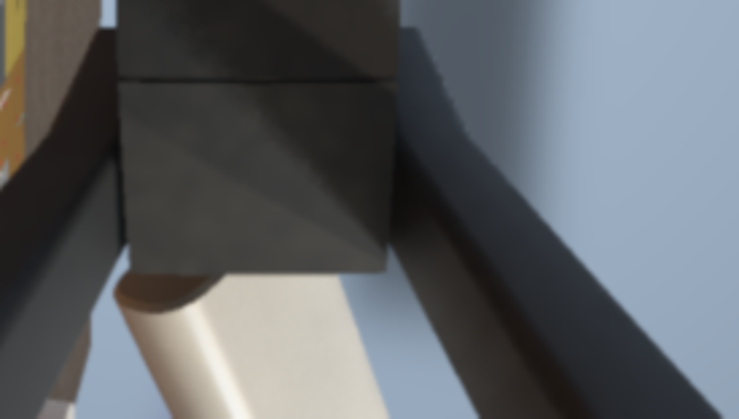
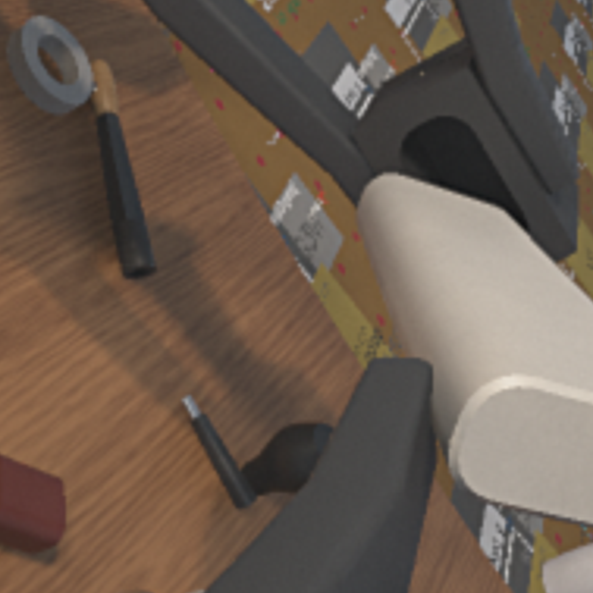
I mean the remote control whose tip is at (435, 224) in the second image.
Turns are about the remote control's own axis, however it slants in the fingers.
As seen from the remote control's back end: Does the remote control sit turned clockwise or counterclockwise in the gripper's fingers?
clockwise

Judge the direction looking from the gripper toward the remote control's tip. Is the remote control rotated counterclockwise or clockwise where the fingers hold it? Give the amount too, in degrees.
clockwise, 20.4 degrees
